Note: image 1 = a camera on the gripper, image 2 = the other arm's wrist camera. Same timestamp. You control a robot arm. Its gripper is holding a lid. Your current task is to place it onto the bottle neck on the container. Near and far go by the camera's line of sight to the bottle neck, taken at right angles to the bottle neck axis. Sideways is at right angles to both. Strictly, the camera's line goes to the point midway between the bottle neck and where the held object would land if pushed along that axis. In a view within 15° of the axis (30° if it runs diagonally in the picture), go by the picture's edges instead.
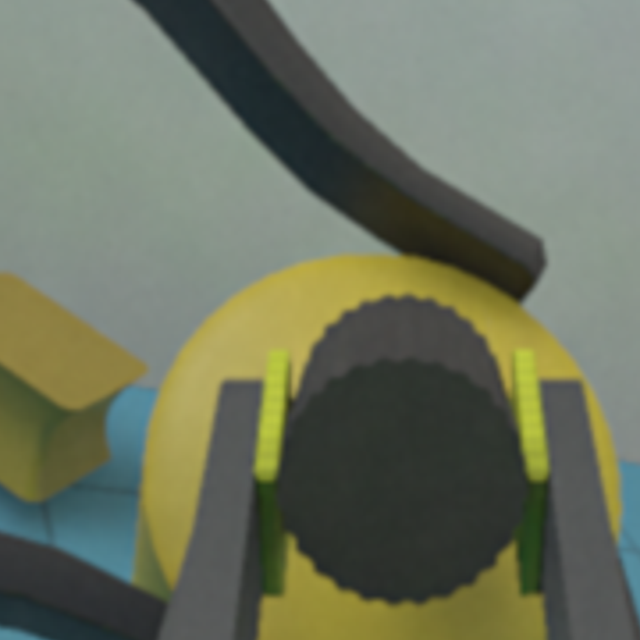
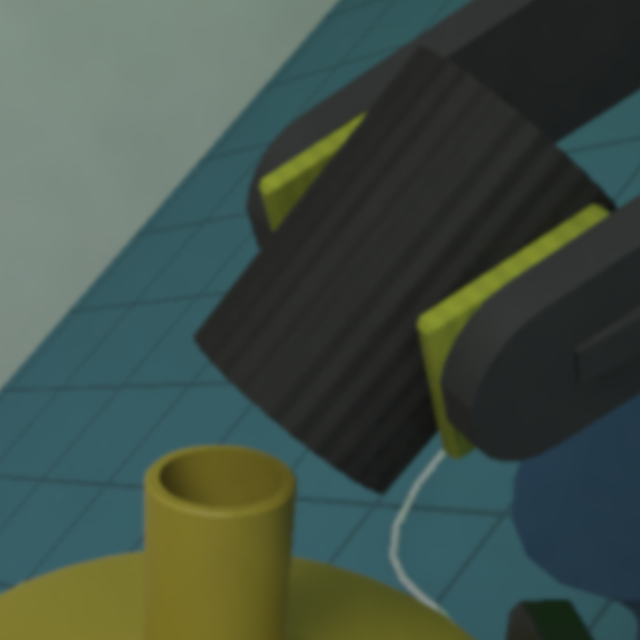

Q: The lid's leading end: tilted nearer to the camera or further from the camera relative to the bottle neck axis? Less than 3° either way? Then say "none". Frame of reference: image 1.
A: Further
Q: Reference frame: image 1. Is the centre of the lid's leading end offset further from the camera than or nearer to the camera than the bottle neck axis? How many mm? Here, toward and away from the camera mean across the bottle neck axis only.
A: 4.7 mm nearer
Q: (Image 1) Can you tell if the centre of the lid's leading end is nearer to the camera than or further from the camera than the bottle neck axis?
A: Nearer
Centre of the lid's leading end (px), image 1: (401, 394)
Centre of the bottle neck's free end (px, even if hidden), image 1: (426, 387)
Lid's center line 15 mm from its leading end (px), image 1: (401, 443)
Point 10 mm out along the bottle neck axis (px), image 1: (448, 341)
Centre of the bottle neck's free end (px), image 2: (220, 477)
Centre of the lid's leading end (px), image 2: (289, 414)
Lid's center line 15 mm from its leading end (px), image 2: (426, 247)
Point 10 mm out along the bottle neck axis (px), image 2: (225, 354)
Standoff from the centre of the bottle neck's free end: 5.9 mm
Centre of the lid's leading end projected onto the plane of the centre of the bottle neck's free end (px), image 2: (284, 485)
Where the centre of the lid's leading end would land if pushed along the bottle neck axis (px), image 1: (390, 420)
